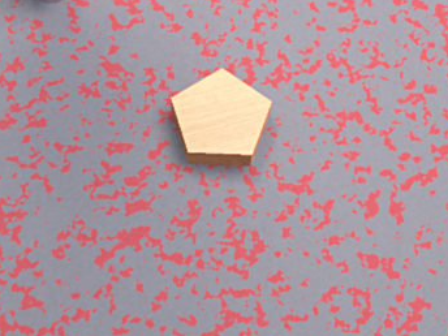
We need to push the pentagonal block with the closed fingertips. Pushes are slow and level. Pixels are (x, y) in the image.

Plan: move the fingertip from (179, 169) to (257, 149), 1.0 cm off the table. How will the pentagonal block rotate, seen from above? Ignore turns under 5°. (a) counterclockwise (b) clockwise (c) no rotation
a
